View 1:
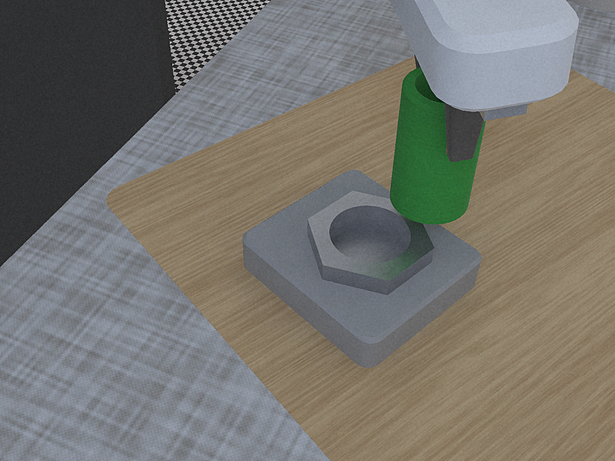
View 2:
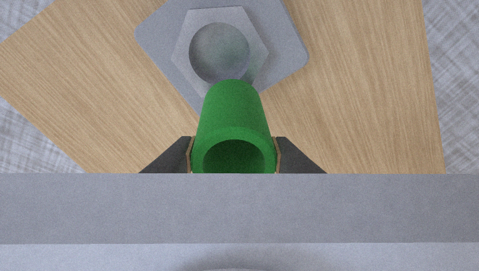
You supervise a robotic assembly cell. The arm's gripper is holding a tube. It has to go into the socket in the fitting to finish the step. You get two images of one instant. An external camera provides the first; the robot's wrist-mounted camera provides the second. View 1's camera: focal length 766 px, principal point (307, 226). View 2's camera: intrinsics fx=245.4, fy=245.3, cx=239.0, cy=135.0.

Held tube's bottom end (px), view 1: (429, 197)
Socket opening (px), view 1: (369, 233)
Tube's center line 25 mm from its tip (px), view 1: (435, 156)
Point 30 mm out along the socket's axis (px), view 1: (375, 185)
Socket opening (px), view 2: (219, 55)
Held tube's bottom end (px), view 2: (232, 107)
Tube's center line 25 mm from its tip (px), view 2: (233, 125)
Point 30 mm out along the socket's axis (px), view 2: (216, 69)
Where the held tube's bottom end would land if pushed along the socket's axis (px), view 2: (232, 99)
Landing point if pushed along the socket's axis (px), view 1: (425, 216)

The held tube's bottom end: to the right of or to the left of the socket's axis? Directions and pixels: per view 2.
Right

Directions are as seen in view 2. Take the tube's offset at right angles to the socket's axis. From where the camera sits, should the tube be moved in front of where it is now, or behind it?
in front

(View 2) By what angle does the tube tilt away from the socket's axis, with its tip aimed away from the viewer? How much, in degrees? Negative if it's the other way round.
1

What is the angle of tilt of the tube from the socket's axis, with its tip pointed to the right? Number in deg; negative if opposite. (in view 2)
-1
